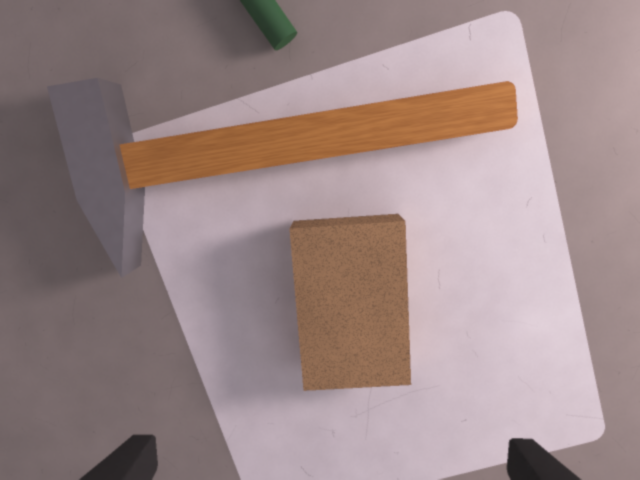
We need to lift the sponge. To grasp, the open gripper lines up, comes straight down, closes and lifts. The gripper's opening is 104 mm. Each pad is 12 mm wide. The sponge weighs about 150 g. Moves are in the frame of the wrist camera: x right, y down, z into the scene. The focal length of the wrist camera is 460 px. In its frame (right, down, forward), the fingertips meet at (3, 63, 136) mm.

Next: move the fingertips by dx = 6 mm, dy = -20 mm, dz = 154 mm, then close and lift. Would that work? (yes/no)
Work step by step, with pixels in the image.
Open fingertips: (252, 308) and (416, 308)
Their height above the table: 10 mm
Way in: clear.
The fingers overlap it by 19 mm from their tips.
Width at the pads: 66 mm
Once gripped, the pads press on it head-on.
Weight: about 150 g
Center of mass: (351, 301), 6 mm horizontally from the middle of where it's gripped
The pads can hold that.
Answer: yes

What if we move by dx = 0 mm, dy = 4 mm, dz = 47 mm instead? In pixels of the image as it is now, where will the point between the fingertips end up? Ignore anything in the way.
(327, 407)

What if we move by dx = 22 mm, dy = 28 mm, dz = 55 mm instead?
(379, 458)

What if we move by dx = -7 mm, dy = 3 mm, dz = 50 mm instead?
(311, 401)
